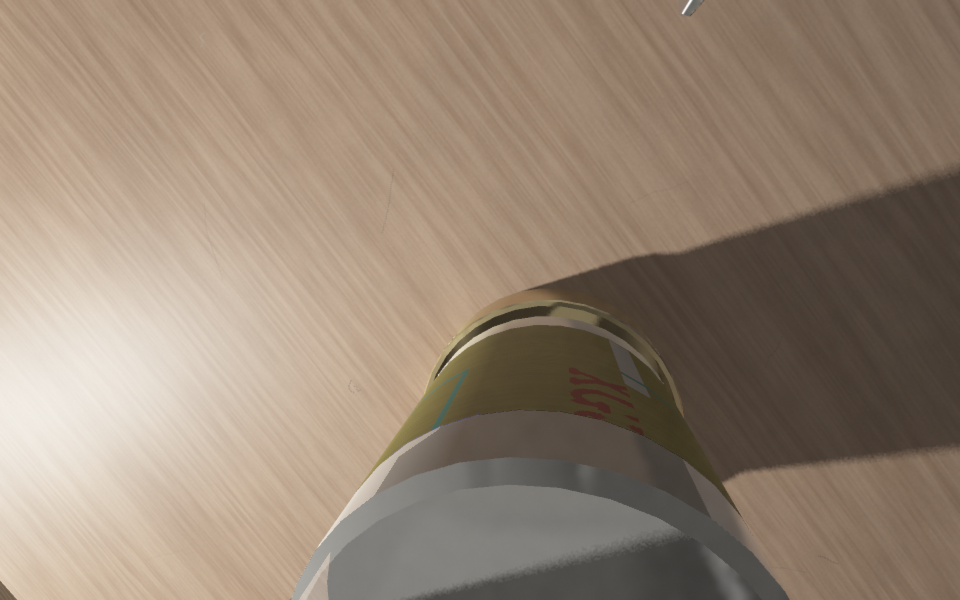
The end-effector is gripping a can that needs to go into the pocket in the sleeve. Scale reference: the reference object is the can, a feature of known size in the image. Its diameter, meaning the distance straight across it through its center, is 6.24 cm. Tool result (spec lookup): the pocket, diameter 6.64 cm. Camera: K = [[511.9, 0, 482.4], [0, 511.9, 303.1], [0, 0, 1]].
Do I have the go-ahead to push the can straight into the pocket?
Yes. It's lined up and straight, so push it straight in.
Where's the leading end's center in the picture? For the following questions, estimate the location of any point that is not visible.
[547, 435]
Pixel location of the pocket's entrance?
[548, 428]
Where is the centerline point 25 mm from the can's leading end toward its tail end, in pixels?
[544, 488]
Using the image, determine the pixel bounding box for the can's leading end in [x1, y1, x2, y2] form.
[434, 322, 667, 538]
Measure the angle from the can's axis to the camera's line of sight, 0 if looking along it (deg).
25
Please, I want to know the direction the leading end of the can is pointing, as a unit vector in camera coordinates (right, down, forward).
[0.14, -0.19, 0.97]
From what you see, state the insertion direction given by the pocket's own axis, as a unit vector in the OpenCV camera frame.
[0.14, -0.19, 0.97]
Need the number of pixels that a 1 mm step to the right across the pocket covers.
3.8
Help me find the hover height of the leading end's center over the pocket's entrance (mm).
7.0
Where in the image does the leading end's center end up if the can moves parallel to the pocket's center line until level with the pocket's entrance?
[547, 423]
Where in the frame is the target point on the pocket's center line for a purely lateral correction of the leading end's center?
[547, 440]
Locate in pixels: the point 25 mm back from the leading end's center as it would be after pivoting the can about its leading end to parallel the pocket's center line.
[544, 488]
